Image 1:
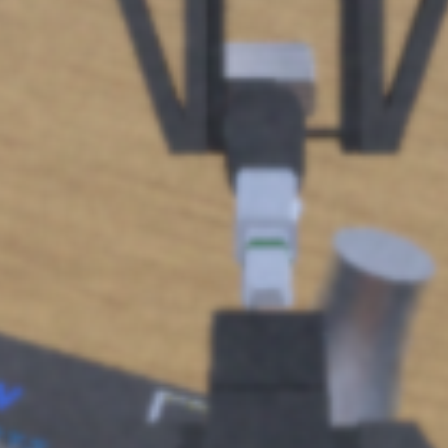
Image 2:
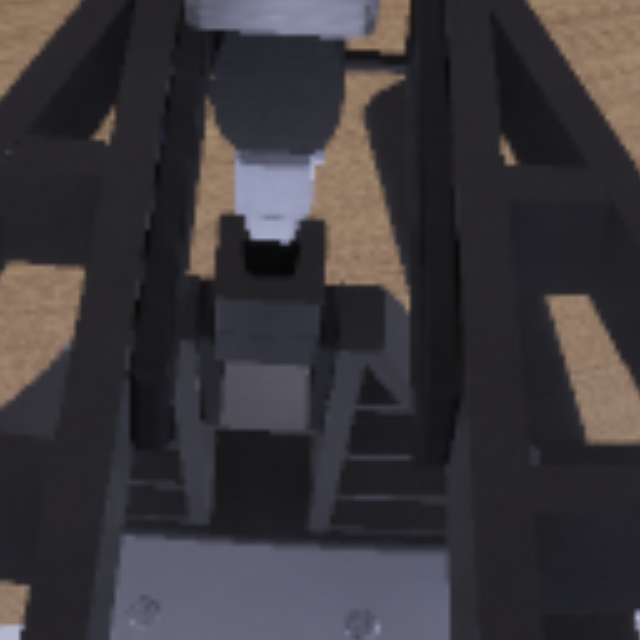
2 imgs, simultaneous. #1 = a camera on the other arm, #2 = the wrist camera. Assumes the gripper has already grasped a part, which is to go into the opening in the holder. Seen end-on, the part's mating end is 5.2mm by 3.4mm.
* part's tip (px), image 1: (266, 298)
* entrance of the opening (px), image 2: (270, 258)
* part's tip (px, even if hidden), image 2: (272, 228)
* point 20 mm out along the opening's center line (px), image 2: (274, 185)
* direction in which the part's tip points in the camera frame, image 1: [0.00, 0.48, -0.88]
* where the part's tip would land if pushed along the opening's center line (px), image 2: (270, 258)
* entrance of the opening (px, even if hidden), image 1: (267, 348)
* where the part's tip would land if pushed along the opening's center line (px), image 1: (267, 348)
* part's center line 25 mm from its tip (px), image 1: (265, 180)
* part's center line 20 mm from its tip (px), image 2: (275, 147)
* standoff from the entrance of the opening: 0.9 cm
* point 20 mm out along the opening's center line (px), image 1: (266, 241)
